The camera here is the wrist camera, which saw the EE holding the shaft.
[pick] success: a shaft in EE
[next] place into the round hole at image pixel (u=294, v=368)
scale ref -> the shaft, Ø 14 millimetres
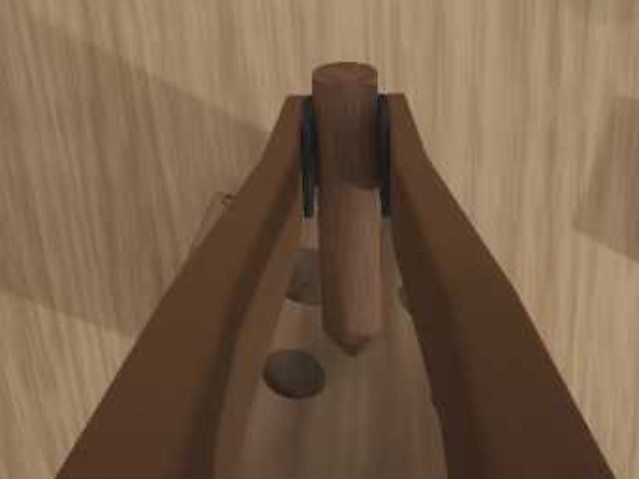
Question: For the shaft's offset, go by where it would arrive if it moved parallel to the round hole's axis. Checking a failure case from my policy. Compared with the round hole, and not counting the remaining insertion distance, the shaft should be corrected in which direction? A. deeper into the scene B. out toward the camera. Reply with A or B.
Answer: B
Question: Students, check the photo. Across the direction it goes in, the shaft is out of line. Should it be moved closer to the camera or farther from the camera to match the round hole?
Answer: Closer
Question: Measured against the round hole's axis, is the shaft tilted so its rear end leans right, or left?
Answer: left
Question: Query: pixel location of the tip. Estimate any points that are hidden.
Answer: (352, 351)
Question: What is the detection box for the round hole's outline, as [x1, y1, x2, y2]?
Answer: [261, 344, 326, 394]
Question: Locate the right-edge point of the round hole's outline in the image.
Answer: (326, 378)
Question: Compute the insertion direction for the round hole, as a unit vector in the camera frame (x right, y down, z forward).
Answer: [-0.21, 0.92, 0.32]
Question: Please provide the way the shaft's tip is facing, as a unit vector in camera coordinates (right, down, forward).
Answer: [0.03, 0.95, 0.32]
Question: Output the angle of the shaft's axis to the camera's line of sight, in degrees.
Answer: 49
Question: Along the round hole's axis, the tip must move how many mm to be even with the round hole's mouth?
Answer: 1.5 mm
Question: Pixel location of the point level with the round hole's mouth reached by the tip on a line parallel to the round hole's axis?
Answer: (350, 356)
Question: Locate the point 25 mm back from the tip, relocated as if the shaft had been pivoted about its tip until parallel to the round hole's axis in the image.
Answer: (375, 266)
